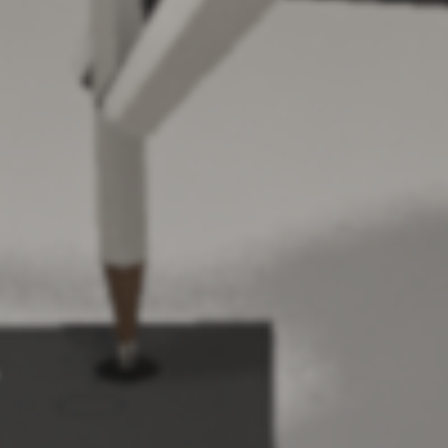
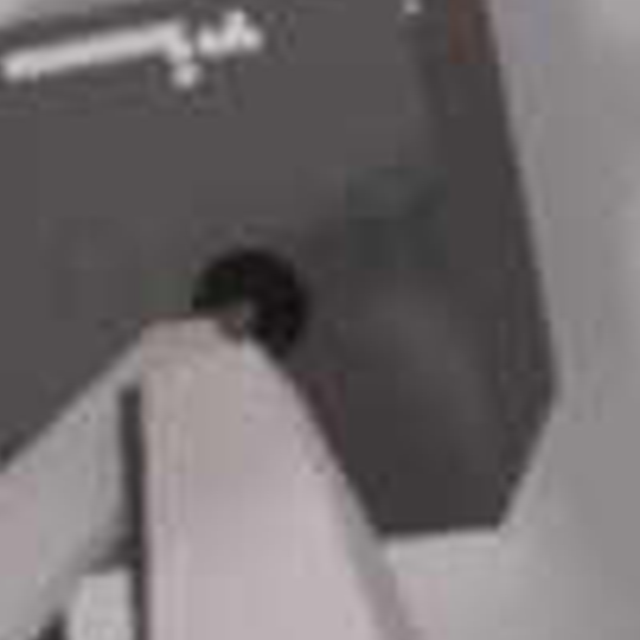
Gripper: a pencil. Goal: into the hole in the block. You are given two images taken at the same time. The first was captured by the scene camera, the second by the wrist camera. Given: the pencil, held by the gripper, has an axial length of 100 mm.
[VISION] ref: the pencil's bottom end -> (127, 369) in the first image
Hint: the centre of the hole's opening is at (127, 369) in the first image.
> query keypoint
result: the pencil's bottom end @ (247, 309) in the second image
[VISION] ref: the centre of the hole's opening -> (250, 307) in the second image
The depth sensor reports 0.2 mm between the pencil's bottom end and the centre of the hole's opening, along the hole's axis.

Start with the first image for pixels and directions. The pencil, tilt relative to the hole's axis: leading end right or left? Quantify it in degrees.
0°
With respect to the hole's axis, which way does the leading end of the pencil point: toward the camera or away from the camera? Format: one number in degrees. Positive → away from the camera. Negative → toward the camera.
0
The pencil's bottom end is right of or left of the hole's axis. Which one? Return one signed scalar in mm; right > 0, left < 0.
0.1
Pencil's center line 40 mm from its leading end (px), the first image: (118, 72)
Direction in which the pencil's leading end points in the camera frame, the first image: [0.03, 0.90, 0.44]
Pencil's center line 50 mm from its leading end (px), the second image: (27, 543)
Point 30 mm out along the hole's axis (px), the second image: (136, 426)
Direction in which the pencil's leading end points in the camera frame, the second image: [0.35, -0.30, 0.89]
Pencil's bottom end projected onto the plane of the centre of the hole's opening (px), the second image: (247, 308)
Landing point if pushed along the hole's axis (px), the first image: (127, 370)
